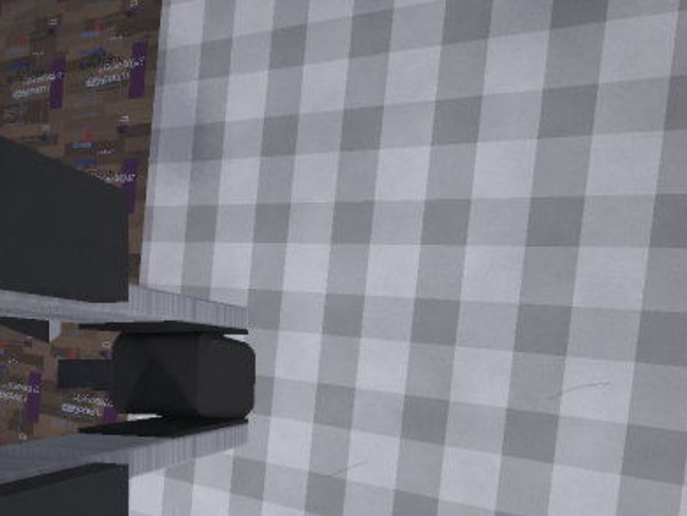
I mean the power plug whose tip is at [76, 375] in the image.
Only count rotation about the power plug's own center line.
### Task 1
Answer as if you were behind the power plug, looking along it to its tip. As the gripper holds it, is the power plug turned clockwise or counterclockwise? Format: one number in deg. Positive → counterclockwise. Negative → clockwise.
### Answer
-5

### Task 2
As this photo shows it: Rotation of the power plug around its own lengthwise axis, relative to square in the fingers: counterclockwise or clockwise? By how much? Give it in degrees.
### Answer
clockwise, 5°

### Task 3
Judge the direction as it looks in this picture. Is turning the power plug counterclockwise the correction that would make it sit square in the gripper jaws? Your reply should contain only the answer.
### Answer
yes
